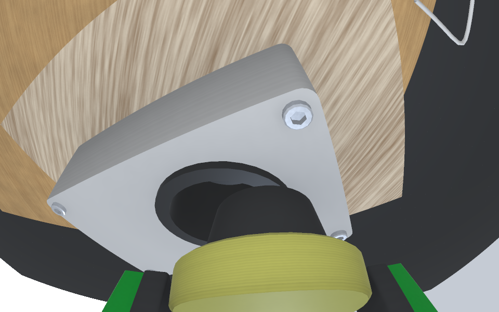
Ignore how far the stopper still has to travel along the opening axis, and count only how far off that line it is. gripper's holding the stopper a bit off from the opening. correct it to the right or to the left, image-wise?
to the left
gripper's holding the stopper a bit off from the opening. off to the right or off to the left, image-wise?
to the right
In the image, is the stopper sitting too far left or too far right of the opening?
Right
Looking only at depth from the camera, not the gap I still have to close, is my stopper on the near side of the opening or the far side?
It's on the near side.
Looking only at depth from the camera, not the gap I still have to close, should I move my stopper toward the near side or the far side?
Toward the far side.
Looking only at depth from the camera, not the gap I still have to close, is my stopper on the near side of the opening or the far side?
It's on the near side.
